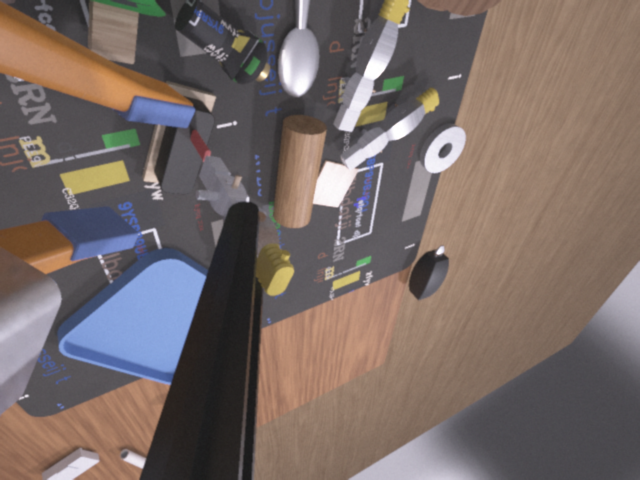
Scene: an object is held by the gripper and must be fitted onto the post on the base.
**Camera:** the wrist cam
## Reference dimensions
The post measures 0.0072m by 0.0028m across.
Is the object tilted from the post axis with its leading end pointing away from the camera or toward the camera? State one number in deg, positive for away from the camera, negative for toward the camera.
0.0
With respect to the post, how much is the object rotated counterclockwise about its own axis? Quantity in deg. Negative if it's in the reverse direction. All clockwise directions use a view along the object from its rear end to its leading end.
-0.2
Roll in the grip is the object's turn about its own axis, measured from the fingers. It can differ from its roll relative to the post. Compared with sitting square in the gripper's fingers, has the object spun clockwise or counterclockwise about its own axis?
Clockwise
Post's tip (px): [206, 156]
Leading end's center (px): [209, 167]
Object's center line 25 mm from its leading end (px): [226, 194]
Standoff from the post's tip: 10.0 mm
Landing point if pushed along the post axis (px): [203, 157]
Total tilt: 0.0°
